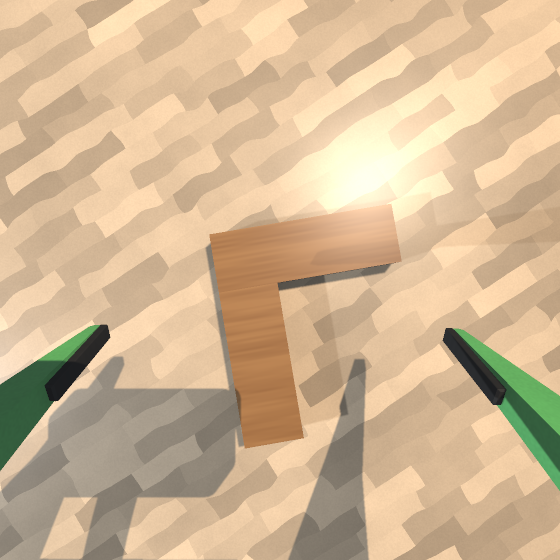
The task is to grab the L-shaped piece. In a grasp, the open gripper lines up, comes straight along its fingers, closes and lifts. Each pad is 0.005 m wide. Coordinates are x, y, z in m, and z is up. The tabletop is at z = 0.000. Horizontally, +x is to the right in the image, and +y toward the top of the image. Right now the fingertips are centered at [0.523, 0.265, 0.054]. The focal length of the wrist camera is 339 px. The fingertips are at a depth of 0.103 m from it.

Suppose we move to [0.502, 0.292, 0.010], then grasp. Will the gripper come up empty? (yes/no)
yes

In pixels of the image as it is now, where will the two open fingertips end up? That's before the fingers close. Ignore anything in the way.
[111, 257] and [344, 259]

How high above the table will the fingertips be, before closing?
0.010 m

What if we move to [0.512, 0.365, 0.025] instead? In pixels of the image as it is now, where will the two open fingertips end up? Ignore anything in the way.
[121, 66] and [377, 70]

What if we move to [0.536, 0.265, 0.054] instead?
[155, 330] and [487, 333]
